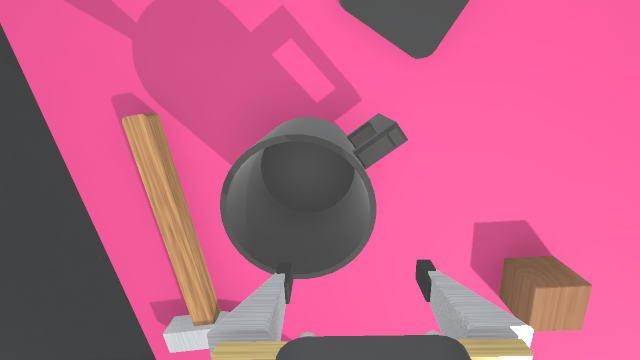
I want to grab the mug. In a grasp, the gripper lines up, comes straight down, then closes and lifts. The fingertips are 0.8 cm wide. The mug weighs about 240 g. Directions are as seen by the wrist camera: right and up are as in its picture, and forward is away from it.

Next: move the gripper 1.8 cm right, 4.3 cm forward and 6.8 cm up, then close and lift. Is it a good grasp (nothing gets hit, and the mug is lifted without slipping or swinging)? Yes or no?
No

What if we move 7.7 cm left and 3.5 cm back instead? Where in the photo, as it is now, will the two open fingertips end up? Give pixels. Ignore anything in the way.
[54, 303] and [216, 301]

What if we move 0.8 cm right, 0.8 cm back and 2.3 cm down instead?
[310, 332] and [441, 330]

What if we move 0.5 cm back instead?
[291, 275] and [419, 273]

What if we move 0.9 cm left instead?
[273, 271] and [395, 269]
